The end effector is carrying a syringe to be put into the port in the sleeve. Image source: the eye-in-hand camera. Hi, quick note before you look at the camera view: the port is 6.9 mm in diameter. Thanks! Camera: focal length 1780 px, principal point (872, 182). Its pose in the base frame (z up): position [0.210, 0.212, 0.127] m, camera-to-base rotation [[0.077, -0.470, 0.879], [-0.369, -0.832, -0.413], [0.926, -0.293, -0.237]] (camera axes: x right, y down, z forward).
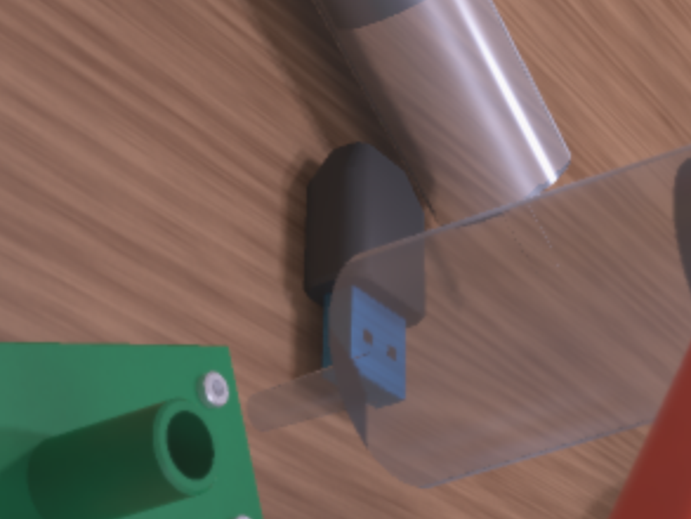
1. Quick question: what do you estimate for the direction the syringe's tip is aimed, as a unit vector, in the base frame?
[0.00, 0.00, -1.00]
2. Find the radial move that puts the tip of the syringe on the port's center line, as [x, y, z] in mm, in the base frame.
[4.4, -3.3, 0.0]
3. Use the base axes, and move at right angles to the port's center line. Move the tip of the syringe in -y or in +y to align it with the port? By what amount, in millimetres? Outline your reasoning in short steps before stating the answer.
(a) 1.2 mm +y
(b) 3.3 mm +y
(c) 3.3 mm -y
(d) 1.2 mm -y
Move down in the image ≈ 1.0 mm, along [-0.45, -0.89, 0.00]
Move away from the camera ≈ 5.4 mm, along [0.89, -0.45, 0.00]
y: 1.0 × -0.89 + 5.4 × -0.45 = -3.3 mm
Final answer: c
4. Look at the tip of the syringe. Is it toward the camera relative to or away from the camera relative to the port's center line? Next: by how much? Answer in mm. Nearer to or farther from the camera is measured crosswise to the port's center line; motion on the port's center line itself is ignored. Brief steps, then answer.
Tip at (259, 412), port at (190, 445)
Gap along the axis ≈ 11.8 mm
Pushed straight in, it lands at (152, 445)
Its miss has a component of 36.8 px toward the camera
Scale that way ≈ 6.79 px/mm
Offset = 36.8 / 6.79 = 5.4 mm
Final answer: toward, 5.4 mm
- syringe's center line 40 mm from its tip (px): (648, 291)
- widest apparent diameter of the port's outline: 71 px
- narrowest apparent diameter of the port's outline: 45 px
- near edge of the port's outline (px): (168, 452)
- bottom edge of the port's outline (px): (200, 479)
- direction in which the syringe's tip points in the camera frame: [-0.93, 0.29, 0.24]
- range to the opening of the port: 18.6 cm
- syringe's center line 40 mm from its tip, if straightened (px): (648, 291)
